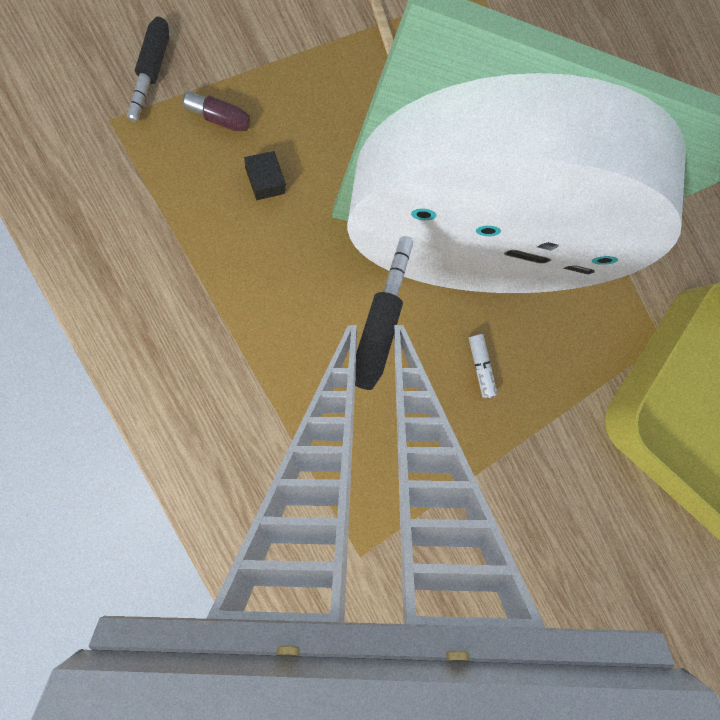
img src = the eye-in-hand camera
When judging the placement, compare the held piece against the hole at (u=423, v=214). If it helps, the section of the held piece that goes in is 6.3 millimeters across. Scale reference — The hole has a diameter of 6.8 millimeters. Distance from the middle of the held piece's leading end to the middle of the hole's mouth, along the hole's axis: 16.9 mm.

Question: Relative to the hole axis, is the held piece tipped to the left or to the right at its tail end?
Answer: left
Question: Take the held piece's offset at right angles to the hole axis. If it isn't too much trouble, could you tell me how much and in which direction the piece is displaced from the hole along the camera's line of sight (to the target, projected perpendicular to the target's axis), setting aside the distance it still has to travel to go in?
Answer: 10.7 mm toward the camera
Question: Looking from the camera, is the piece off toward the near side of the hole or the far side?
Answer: Near side
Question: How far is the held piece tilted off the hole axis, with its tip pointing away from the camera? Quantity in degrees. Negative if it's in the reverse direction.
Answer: +12.4
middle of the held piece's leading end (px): x=406, y=239
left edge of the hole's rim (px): x=416, y=213
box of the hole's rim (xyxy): [416, 211, 431, 218]
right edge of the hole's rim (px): x=431, y=215
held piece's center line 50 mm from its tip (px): x=375, y=344
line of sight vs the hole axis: 63.7°
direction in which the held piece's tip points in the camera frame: [0.28, -0.91, 0.30]
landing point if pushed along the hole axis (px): x=412, y=201
